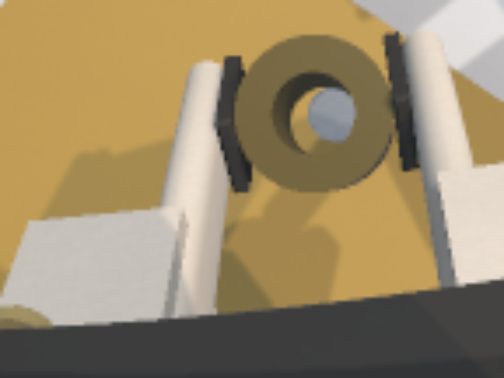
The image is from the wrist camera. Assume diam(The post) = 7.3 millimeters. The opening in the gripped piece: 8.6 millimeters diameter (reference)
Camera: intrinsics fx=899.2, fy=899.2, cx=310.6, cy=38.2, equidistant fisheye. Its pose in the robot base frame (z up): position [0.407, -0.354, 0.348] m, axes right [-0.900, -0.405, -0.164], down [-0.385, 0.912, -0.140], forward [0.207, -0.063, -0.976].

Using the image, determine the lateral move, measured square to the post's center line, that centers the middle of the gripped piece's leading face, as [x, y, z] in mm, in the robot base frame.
[1.3, -1.3, 0.0]
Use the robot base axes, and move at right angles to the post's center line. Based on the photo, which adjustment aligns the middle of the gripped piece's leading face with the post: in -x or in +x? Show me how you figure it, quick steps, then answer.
Move right ≈ -0.6 mm, along [-0.91, -0.41, 0.00]
Move down in the image ≈ -1.7 mm, along [-0.41, 0.91, 0.00]
x: -0.6 × -0.91 + -1.7 × -0.41 = 1.2 mm
Answer: +x
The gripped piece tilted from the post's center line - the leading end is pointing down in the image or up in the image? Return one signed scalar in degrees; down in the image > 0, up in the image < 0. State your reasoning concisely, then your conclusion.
Leading end at (326, 122)
10 mm back along its center line: (318, 117)
If it were straight, that would be at (312, 118)
The difference has a component of 1.0 px up in the image
At about 9.05 px/mm, that's 1.0 / 9.05 = 0.1 mm
Its rear end leans asin(0.1 / 10) = 1° that way, so its leading end points down in the image
Answer: 1
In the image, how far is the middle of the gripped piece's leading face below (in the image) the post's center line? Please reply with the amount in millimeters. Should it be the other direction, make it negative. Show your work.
Leading end at (326, 122), post at (333, 113)
Gap along the axis ≈ 11.3 mm
Pushed straight on, it lands at (338, 126)
Its miss has a component of 13.0 px down in the image
Scale that way ≈ 7.46 px/mm
Offset = 13.0 / 7.46 = 1.7 mm
Answer: 1.7
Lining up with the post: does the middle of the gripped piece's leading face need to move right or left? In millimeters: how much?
Left, 0.6 mm
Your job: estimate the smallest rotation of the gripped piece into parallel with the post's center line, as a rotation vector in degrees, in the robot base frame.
[-2, 3, 0]
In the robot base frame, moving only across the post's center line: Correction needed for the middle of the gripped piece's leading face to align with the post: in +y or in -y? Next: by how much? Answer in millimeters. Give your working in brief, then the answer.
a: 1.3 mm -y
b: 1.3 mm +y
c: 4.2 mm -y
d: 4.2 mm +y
Move right ≈ -0.6 mm, along [-0.91, -0.41, 0.00]
Move down in the image ≈ -1.7 mm, along [-0.41, 0.91, 0.00]
y: -0.6 × -0.41 + -1.7 × 0.91 = -1.3 mm
Answer: a
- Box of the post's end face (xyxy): [310, 90, 357, 137]
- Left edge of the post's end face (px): (310, 113)
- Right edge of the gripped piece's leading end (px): (394, 122)
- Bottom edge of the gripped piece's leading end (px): (326, 190)
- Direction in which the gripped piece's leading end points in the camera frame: [0.10, 0.15, 0.98]
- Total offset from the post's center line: 1.9 mm
